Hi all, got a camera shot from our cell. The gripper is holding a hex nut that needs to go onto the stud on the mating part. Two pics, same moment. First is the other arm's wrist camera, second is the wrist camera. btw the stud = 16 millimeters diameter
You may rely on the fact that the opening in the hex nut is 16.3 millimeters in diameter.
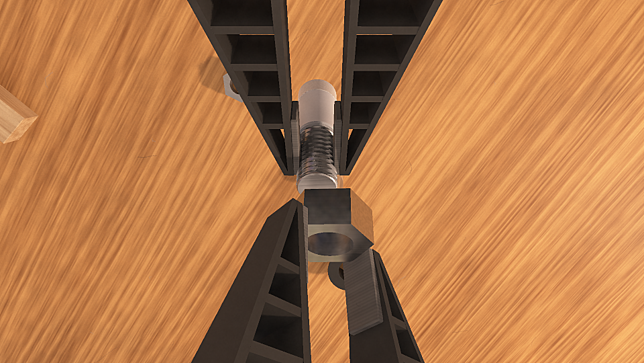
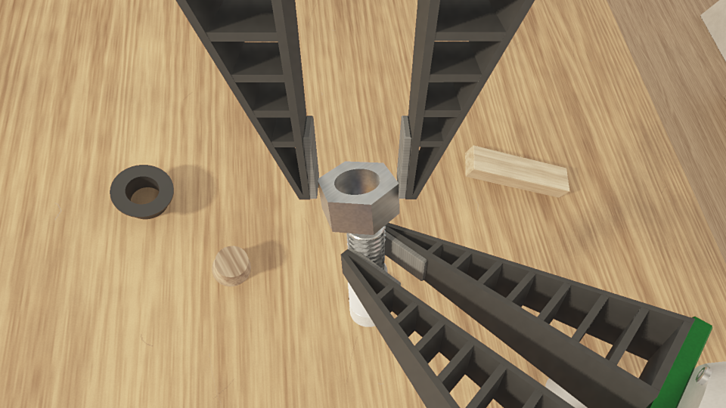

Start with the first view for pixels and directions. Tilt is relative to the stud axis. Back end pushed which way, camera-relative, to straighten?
Toward the camera.

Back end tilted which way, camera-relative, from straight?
Away from the camera.
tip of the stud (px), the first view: (316, 188)
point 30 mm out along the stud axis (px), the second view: (363, 165)
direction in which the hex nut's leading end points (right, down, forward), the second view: [0.07, 0.79, 0.61]
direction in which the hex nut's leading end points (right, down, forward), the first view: [0.03, -0.79, 0.61]

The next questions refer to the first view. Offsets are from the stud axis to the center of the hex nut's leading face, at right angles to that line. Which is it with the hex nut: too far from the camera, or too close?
Too close to the camera, 1.9 mm.

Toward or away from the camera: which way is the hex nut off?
Toward the camera
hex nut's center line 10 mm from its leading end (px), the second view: (358, 189)
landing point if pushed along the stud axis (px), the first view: (328, 184)
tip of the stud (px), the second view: (365, 225)
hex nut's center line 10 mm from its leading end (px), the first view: (329, 235)
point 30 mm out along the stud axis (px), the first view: (316, 257)

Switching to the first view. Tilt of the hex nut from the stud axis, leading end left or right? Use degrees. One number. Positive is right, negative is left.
+2
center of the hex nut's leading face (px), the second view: (360, 211)
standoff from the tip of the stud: 12.0 mm
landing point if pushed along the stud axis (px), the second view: (361, 233)
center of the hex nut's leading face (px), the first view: (329, 209)

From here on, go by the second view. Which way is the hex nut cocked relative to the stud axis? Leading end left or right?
right
